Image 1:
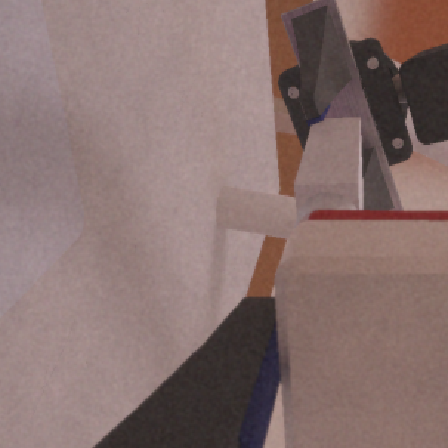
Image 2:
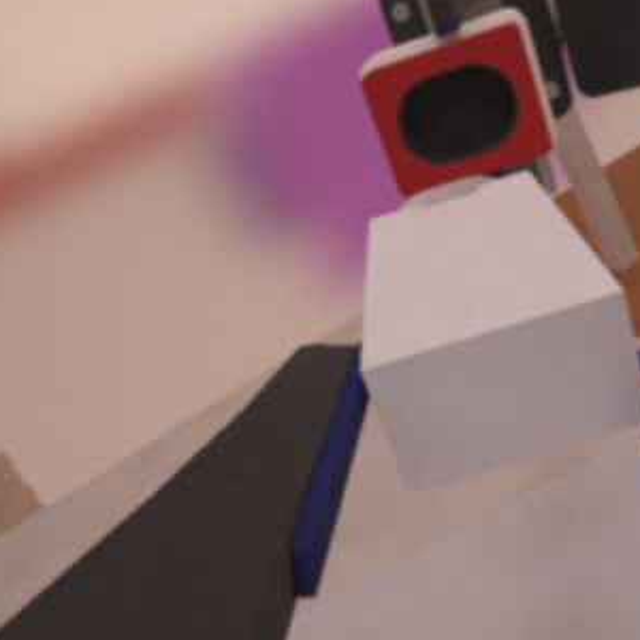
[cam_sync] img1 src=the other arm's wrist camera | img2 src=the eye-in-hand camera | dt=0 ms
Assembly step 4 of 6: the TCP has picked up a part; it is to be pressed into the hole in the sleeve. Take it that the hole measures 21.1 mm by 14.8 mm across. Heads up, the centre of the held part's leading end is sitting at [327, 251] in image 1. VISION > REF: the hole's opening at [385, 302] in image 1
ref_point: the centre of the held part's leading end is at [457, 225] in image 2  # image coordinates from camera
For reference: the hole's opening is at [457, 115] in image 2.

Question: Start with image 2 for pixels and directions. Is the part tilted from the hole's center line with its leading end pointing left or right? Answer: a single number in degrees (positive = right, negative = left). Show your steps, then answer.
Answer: Leading end at [457, 225]
50 mm back along its center line: [499, 358]
If it were straight, that would be at [440, 373]
The difference has a component of 59.3 px right
At about 10.3 px/mm, that's 59.3 / 10.3 = 5.8 mm
Its tail end leans asin(5.8 / 50) = 7° that way, so its leading end points left
=> -7

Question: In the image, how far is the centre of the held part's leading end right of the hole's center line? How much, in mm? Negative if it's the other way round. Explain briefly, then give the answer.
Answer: Leading end at [457, 225], hole at [457, 115]
Gap along the axis ≈ 29.6 mm
Pushed straight in, it lands at [463, 179]
Its miss has a component of 5.2 px right
Scale that way ≈ 5.54 px/mm
Offset = 5.2 / 5.54 = 0.9 mm
=> +0.9

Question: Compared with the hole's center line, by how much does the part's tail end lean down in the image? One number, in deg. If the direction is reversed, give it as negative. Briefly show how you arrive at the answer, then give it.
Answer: Leading end at [457, 225]
50 mm back along its center line: [499, 358]
If it were straight, that would be at [440, 373]
The difference has a component of 13.4 px up in the image
At about 9.26 px/mm, that's 13.4 / 9.26 = 1.4 mm
Its tail end leans asin(1.4 / 50) = 2° that way, so its leading end points down in the image
=> -2

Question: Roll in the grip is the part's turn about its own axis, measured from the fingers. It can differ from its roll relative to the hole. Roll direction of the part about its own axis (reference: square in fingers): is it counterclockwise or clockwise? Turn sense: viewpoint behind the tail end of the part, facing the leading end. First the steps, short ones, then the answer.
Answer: Across its leading end, its midline runs from [399, 243] to [516, 207]
Square in the fingers, that would run from [396, 225] to [518, 224]
So it's rolled about 17° counterclockwise
=> Counterclockwise

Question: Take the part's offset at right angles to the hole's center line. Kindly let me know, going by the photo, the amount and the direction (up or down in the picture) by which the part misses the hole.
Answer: Down, 11.4 mm
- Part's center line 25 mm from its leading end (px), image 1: [333, 203]
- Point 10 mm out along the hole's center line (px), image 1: [384, 277]
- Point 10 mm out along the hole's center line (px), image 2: [455, 125]
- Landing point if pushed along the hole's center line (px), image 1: [314, 316]

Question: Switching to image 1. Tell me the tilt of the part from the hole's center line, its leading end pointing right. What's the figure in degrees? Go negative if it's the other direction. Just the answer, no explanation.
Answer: +1

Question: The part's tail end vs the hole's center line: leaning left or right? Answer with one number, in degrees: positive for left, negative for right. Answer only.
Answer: +1
